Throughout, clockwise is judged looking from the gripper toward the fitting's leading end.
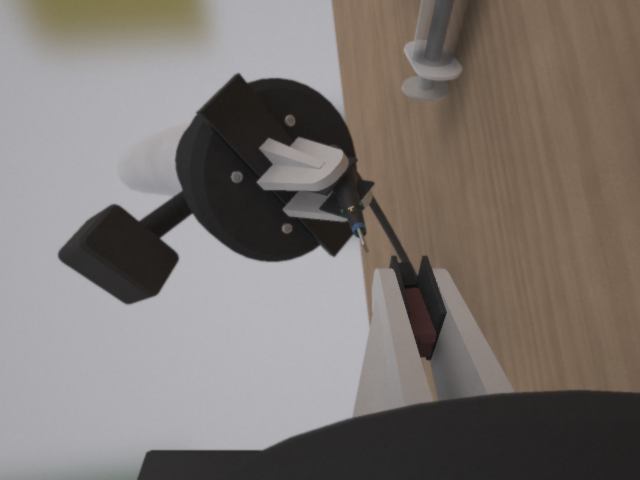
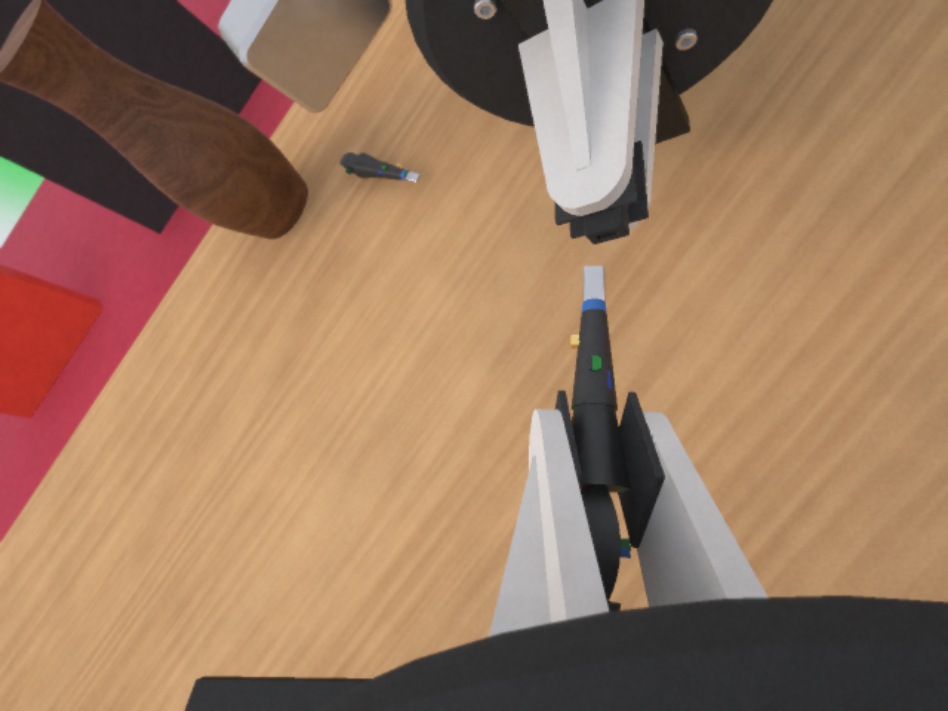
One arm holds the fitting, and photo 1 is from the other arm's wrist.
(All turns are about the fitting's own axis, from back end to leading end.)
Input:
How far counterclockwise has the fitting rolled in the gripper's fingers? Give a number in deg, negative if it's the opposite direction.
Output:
11.5

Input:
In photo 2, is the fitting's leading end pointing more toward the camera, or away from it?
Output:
Away
